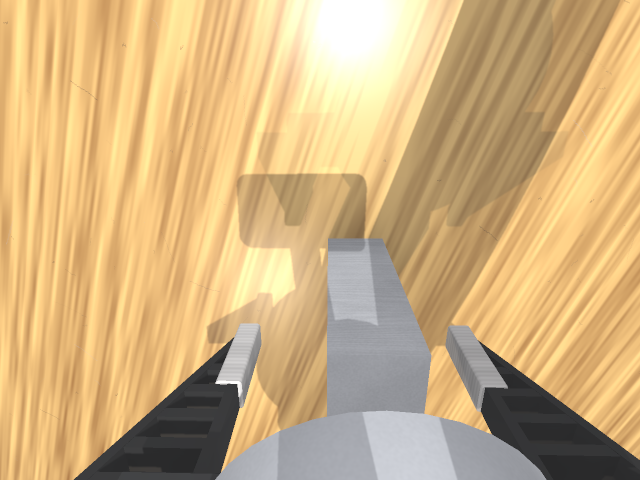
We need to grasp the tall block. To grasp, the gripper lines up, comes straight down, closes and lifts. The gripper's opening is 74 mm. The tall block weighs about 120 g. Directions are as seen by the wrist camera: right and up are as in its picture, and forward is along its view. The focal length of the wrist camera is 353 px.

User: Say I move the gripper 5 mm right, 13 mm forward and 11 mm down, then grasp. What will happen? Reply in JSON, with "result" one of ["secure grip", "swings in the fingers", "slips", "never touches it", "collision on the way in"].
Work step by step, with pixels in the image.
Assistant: Open fingertips: [276, 351] and [446, 353]
Their height above the table: 53 mm
Way in: clear.
The fingers overlap it by 45 mm from their tips.
Width at the pads: 29 mm
Once gripped, the pads press on it head-on.
Weight: about 120 g
Center of mass: [361, 323], 12 mm horizontally from the middle of where it's gripped
The pads can hold that.
Answer: {"result": "secure grip"}

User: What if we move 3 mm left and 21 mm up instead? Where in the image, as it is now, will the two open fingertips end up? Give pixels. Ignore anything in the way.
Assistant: [253, 283] and [438, 284]

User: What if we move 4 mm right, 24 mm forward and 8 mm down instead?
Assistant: [277, 337] and [435, 339]
